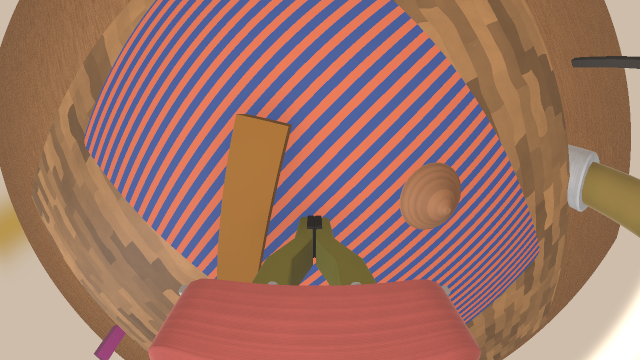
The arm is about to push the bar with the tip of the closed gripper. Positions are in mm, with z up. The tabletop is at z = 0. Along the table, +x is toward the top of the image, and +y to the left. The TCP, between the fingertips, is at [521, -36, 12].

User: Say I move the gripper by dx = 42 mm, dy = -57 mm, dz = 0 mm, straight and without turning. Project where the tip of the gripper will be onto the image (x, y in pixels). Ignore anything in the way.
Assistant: [394, 177]

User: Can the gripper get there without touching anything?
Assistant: Yes.
